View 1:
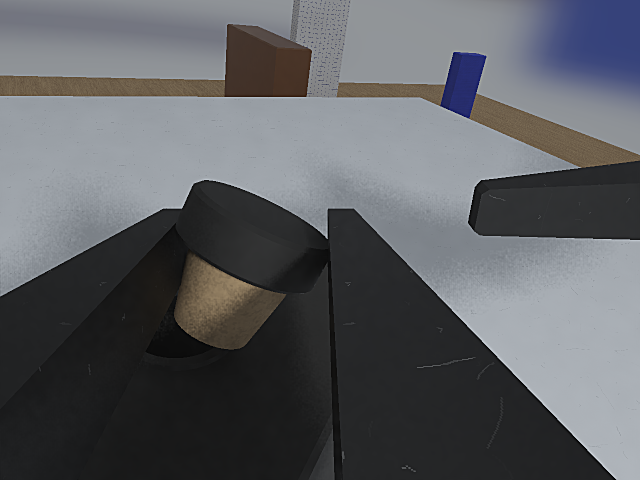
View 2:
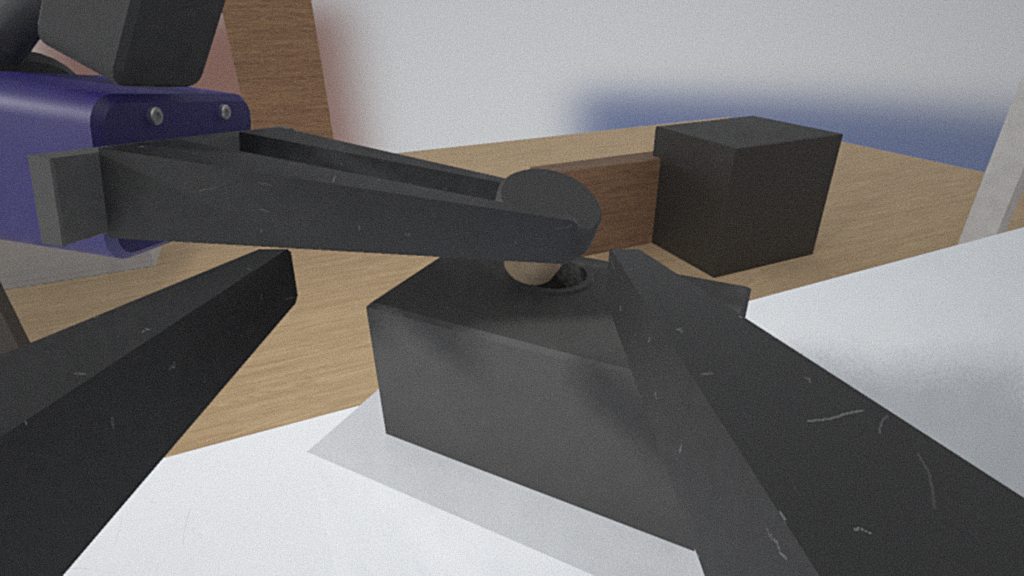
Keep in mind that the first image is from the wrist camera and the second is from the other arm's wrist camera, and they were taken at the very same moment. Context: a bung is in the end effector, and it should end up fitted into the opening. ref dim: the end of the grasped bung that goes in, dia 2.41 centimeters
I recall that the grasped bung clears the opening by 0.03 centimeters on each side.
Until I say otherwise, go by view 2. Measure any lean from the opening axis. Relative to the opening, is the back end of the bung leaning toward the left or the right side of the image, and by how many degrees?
Toward the right side, 14 degrees
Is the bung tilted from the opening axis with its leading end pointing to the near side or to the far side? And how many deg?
21° to the far side
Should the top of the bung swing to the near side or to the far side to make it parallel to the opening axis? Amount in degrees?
21° to the far side
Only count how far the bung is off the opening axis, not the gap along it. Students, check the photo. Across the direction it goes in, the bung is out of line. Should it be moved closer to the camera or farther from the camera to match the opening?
Farther
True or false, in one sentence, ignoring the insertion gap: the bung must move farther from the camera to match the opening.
True, it must move farther from the camera.
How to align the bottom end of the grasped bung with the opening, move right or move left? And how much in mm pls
9 mm right
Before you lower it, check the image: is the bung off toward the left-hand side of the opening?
Yes
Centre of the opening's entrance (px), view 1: [180, 324]
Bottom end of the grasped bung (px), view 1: [211, 325]
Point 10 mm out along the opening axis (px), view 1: [179, 292]
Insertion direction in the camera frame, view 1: [-0.13, 0.87, 0.48]
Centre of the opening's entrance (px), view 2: [553, 273]
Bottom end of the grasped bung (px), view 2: [529, 265]
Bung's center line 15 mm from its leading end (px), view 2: [539, 234]
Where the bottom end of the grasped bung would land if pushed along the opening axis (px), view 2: [529, 284]
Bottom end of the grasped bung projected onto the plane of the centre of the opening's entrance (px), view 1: [210, 350]
